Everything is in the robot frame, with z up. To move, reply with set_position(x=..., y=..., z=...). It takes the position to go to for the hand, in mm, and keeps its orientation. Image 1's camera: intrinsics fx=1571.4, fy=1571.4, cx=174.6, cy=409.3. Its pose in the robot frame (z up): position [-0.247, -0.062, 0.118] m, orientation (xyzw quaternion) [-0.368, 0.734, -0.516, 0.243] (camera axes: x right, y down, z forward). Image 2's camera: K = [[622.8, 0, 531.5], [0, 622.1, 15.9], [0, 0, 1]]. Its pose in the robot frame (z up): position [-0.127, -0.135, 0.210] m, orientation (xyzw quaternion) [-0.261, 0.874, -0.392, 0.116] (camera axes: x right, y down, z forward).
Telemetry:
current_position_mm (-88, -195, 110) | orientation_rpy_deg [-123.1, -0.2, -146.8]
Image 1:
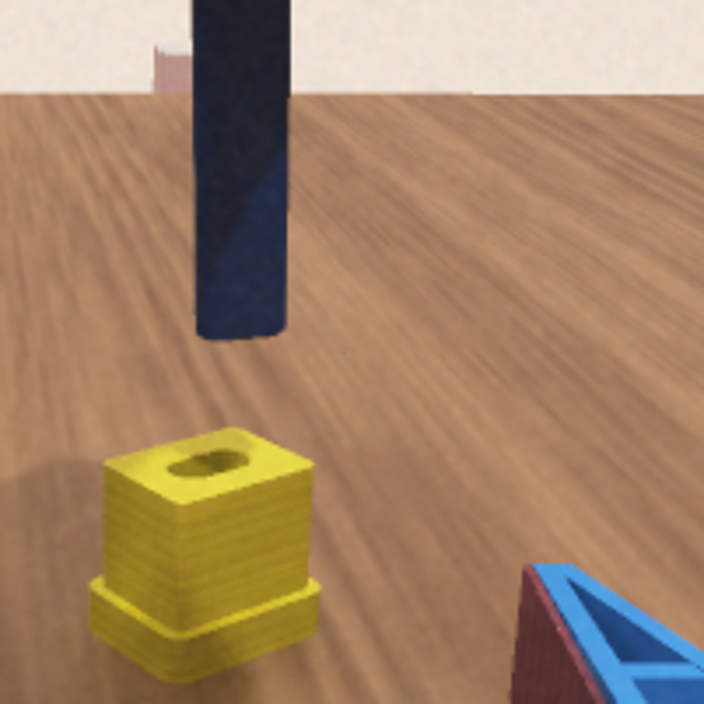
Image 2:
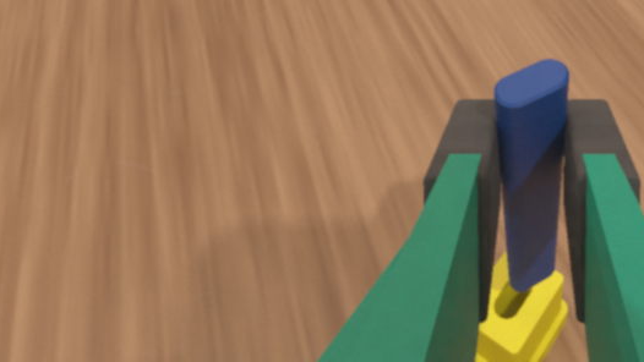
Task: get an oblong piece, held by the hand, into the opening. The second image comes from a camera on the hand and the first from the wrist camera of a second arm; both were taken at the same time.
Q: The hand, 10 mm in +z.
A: set_position(x=-88, y=-195, z=120)
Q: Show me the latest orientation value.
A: [-123.1, -0.2, -146.8]
